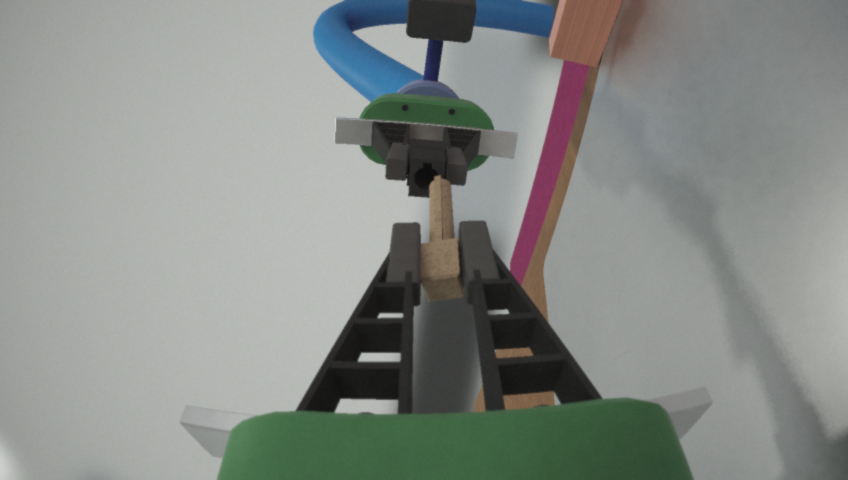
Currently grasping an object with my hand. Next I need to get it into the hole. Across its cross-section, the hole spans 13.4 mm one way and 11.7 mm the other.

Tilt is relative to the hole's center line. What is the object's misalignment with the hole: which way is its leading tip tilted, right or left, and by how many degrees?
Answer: Right, 2 degrees
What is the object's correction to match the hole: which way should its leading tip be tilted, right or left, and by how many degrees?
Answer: Left, 2 degrees
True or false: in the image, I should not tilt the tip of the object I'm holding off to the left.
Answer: False
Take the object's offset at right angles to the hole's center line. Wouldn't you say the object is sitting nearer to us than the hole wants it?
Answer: No
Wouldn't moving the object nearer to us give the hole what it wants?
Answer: Yes
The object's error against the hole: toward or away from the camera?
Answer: Away
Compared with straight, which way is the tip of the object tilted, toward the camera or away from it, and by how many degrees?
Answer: Toward the camera, 18°
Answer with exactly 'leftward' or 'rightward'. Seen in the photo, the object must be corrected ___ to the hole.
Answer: leftward
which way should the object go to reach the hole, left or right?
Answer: left
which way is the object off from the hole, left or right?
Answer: right
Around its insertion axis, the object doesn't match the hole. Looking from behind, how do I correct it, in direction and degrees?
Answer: Clockwise by 18°
